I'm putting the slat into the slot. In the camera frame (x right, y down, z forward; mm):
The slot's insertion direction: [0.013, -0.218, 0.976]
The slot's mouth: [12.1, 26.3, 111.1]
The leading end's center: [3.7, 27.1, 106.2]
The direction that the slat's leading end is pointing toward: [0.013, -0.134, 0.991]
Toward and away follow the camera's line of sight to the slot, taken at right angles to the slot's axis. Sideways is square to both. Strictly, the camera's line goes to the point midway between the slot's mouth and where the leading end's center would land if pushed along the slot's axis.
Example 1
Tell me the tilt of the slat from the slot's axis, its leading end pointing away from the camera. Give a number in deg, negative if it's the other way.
5

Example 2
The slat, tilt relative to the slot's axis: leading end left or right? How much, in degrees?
Left, 1°

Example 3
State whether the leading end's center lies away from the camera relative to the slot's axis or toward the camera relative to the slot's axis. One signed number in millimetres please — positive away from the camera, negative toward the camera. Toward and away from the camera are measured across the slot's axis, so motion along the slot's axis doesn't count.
-1.4

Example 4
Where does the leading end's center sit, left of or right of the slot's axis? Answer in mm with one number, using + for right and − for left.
-8.3
